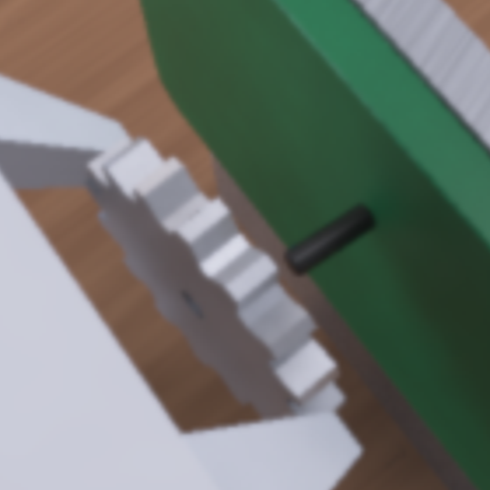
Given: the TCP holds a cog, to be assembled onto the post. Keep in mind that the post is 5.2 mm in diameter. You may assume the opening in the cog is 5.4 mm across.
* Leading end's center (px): (229, 275)
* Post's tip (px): (289, 266)
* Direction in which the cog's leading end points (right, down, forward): [0.75, -0.59, 0.31]

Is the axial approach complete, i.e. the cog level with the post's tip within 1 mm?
No
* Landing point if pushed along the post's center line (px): (309, 223)
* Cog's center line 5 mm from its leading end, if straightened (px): (201, 293)

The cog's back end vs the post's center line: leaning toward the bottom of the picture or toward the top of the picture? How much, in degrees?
Down, 5.7 degrees

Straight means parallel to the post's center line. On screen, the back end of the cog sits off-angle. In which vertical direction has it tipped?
Down

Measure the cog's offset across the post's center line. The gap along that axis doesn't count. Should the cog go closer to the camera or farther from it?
Farther

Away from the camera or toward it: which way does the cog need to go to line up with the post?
away

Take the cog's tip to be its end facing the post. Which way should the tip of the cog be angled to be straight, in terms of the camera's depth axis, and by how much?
Toward the camera, 2.7°

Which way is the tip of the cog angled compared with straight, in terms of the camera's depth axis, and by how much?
Away from the camera, 2.7°
